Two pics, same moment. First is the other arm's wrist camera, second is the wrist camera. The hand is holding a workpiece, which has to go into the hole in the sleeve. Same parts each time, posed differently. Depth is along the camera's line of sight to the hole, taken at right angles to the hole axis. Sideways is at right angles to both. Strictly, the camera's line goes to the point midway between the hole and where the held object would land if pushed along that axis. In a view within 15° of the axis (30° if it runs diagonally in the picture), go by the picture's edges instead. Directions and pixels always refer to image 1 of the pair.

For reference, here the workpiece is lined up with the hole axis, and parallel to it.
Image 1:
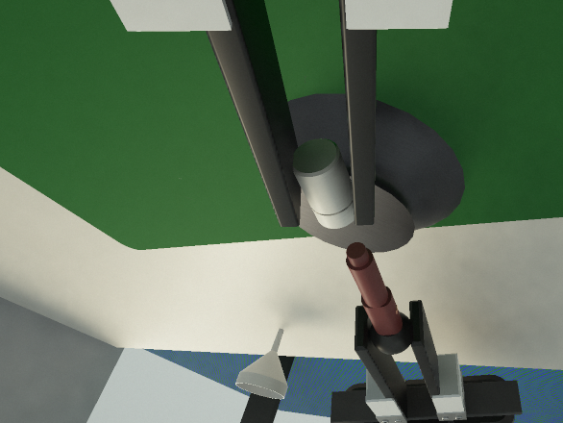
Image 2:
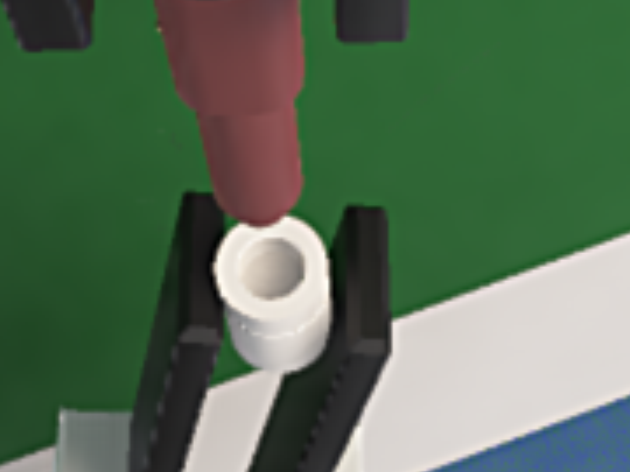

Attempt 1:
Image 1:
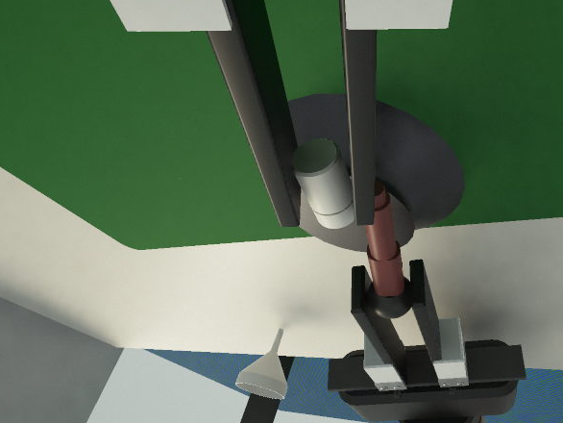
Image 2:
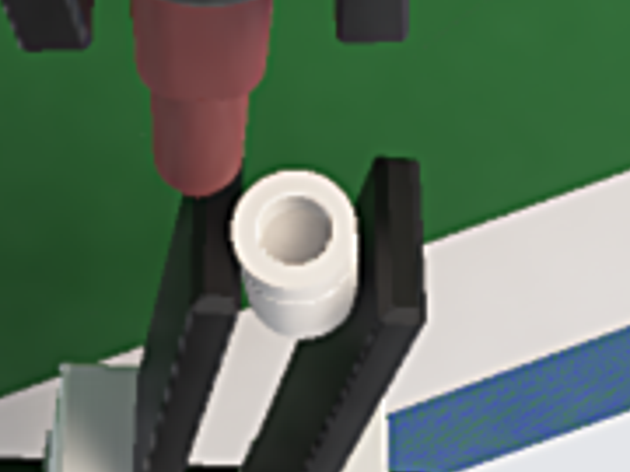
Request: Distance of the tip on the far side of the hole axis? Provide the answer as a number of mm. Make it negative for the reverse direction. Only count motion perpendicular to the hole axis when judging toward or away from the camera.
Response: 3.8

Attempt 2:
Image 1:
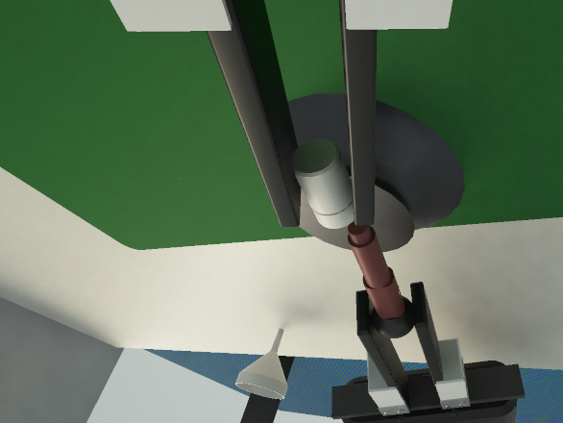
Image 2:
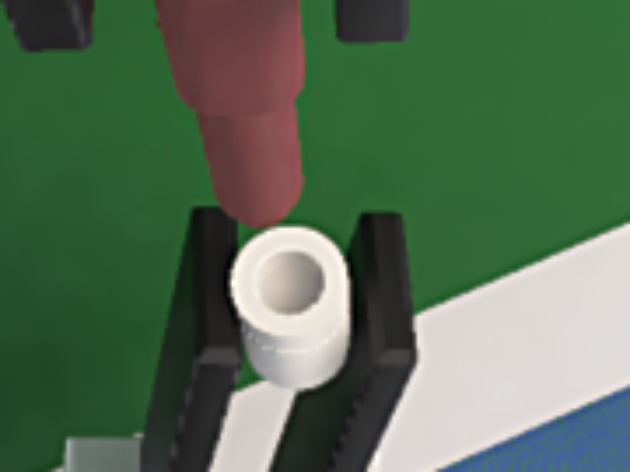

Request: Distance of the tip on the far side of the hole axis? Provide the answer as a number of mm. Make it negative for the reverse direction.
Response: 3.5

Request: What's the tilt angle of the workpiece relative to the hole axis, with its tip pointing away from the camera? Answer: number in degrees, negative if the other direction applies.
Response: 0

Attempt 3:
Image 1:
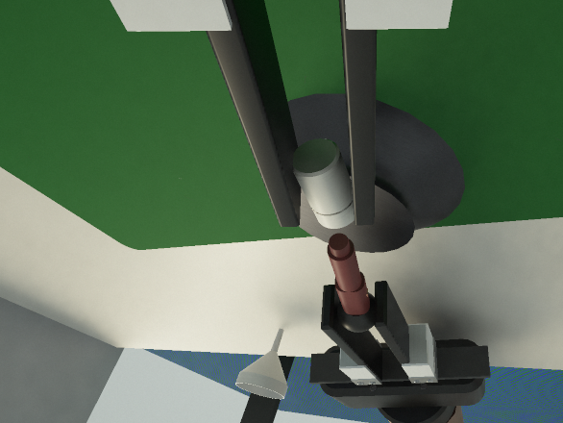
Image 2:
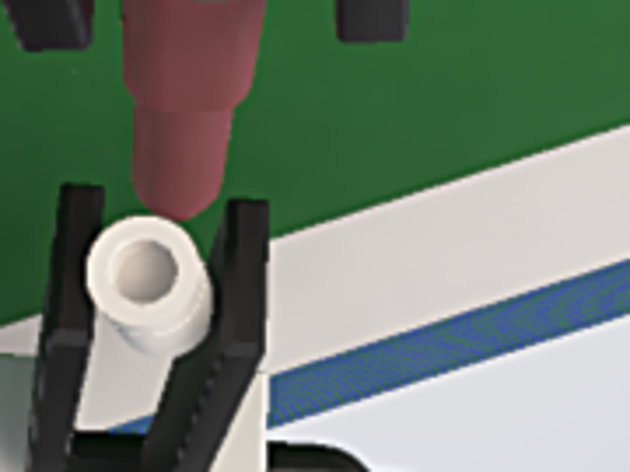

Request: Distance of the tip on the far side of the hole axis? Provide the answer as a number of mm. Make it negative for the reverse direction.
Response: 6.1

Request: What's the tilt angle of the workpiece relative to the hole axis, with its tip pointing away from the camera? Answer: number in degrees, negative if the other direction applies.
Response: -9
